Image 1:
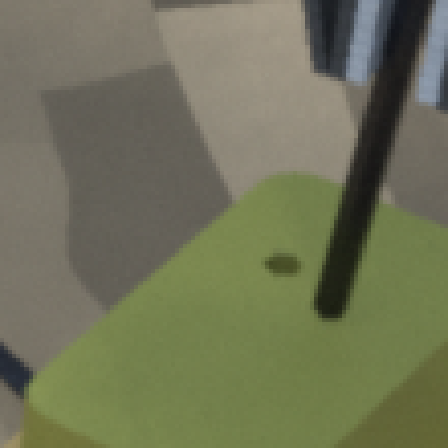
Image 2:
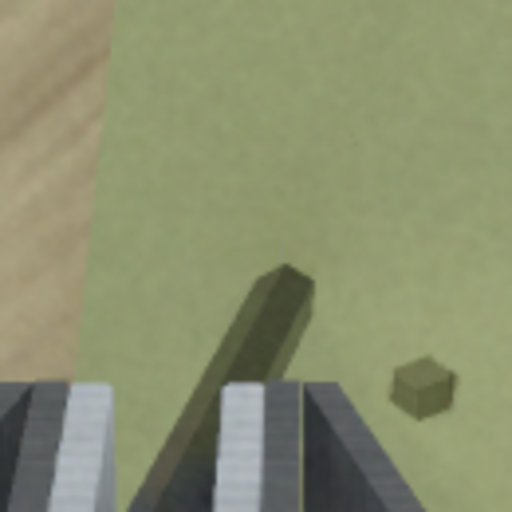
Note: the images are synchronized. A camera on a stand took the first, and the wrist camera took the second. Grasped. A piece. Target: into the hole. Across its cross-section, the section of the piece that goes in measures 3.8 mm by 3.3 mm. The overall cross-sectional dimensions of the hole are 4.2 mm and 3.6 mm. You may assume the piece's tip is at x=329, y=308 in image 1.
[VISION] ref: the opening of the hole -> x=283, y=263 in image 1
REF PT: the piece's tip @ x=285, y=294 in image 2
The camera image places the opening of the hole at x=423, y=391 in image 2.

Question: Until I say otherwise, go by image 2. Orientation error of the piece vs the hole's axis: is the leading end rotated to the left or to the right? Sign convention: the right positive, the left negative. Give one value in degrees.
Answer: 6

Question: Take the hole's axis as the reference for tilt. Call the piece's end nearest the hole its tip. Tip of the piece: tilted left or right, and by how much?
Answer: Right by 6°

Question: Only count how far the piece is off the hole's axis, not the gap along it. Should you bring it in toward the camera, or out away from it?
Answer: Out away from it

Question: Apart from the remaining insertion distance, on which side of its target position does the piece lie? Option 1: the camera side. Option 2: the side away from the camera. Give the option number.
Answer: 1

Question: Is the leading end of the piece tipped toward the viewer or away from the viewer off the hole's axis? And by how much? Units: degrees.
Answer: away, 9°

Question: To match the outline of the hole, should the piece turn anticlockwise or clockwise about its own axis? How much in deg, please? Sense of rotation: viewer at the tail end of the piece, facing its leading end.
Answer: clockwise, 7°

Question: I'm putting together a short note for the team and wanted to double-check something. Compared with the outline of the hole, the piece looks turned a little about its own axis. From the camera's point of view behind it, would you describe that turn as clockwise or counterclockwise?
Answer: Counterclockwise
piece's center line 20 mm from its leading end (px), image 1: x=367, y=170
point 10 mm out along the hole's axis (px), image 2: x=427, y=467
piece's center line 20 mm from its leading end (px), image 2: x=236, y=390
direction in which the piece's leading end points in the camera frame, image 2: [0.11, -0.25, 0.96]
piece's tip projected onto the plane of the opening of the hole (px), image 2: x=286, y=285
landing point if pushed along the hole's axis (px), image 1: x=327, y=318

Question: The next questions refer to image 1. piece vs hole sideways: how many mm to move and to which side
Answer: 5.5 mm, left

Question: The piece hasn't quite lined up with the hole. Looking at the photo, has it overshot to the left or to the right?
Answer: It has overshot to the right.
